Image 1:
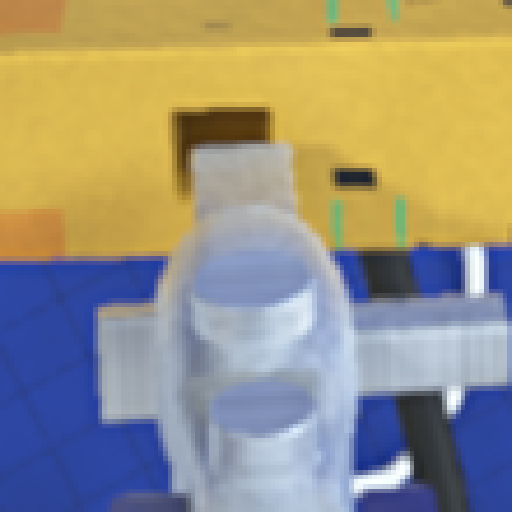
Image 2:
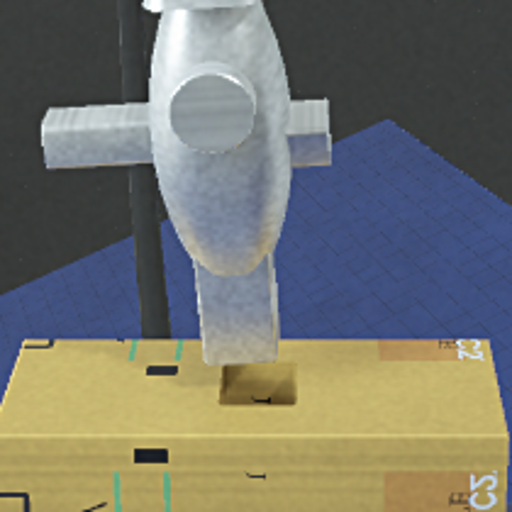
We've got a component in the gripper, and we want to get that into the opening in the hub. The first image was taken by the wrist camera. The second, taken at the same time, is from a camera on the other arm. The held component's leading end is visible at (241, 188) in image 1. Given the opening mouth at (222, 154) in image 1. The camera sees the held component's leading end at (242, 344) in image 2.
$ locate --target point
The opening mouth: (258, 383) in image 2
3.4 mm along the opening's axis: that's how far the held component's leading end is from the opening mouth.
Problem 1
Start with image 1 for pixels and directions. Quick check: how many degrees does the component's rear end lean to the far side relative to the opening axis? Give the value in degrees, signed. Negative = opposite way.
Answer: -1
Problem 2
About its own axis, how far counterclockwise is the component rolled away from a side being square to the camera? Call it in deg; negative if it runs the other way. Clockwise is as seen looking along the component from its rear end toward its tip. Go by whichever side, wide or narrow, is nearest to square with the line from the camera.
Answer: -2
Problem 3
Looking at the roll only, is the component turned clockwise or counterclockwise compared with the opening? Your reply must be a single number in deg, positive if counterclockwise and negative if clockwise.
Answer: 0
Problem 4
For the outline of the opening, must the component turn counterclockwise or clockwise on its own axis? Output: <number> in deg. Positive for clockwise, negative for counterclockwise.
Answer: 0
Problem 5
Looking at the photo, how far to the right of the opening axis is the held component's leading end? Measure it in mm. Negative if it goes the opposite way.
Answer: 1.4
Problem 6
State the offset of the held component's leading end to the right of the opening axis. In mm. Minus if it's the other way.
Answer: 1.4
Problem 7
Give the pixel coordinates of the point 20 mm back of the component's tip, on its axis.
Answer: (253, 350)
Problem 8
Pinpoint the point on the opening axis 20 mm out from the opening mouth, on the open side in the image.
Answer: (208, 312)
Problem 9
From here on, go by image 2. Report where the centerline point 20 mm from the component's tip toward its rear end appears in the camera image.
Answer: (222, 134)
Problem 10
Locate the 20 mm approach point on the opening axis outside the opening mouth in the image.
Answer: (255, 174)
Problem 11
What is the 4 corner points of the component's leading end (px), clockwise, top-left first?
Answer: (209, 327), (279, 323), (278, 363), (204, 367)
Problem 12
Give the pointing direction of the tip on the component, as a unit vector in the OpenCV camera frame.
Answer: [0.07, 0.95, 0.30]
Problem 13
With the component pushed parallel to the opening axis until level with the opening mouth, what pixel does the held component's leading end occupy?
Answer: (243, 379)
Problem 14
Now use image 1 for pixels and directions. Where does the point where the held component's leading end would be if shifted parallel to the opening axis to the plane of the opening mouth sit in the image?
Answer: (243, 163)
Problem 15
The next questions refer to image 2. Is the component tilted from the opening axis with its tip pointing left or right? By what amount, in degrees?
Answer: 4 deg right
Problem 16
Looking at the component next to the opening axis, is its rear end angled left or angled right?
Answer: left
